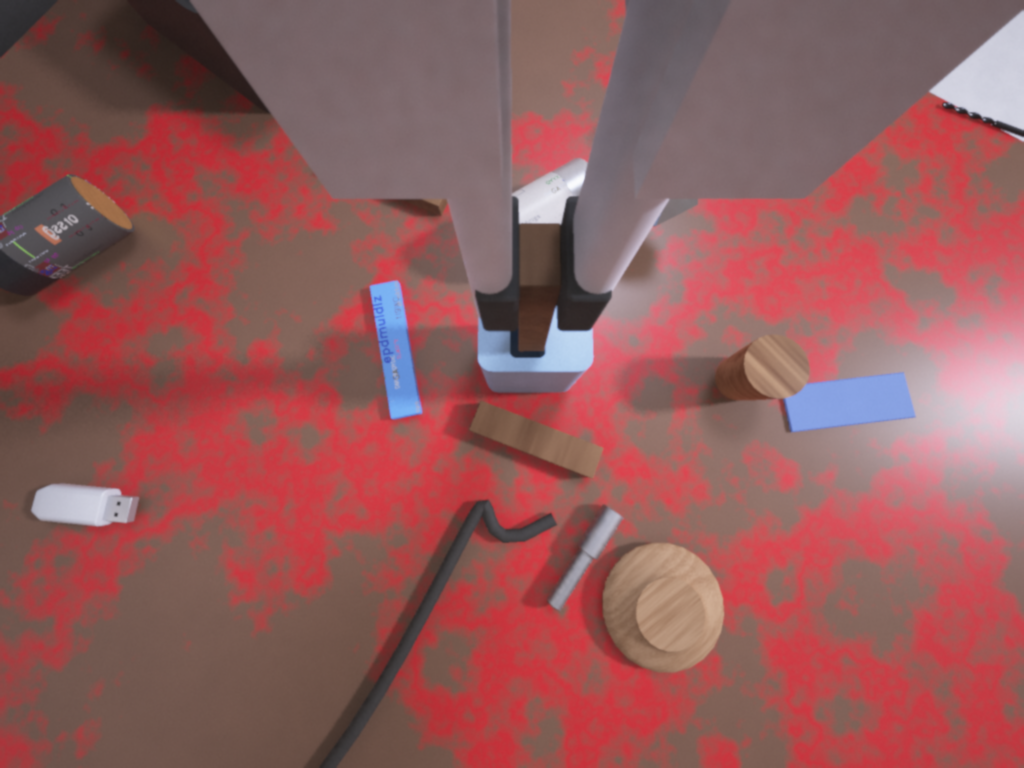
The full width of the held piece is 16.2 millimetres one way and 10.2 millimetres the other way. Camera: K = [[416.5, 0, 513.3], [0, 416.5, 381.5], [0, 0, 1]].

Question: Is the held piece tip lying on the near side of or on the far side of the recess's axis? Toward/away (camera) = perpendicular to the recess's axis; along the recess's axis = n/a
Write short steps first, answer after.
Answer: Tip at (531, 331), recess at (527, 332)
Gap along the axis ≈ 0.2 mm
Pushed straight in, it lands at (531, 331)
Its miss has a component of 1.9 px to the far side
Scale that way ≈ 2.45 px/mm
Offset = 1.9 / 2.45 = 0.8 mm
So: Far side
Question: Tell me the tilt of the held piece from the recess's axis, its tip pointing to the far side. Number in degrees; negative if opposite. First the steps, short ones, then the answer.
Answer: Tip at (531, 331)
50 mm back along its center line: (537, 280)
If it were straight, that would be at (538, 280)
The difference has a component of 0.1 px to the near side
At about 3.43 px/mm, that's 0.1 / 3.43 = 0.0 mm
Its top leans asin(0.0 / 50) = 0° that way
So: 0
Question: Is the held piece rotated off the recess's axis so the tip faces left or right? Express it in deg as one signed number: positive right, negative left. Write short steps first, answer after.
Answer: Tip at (531, 331)
50 mm back along its center line: (537, 280)
If it were straight, that would be at (538, 280)
The difference has a component of 1.8 px left
At about 3.62 px/mm, that's 1.8 / 3.62 = 0.5 mm
Its top leans asin(0.5 / 50) = 1° that way, so its tip points right
So: 1
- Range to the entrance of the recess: 16.6 cm
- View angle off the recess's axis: 16 degrees
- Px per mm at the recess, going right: 2.5
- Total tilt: 1 degree
